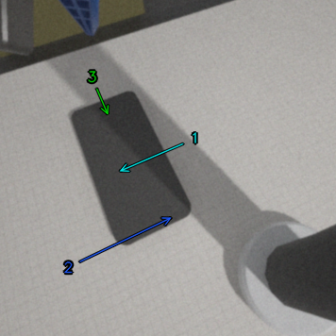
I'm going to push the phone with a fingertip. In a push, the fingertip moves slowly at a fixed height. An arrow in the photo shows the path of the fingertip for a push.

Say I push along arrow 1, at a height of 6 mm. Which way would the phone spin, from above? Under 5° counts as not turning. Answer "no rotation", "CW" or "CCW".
CW
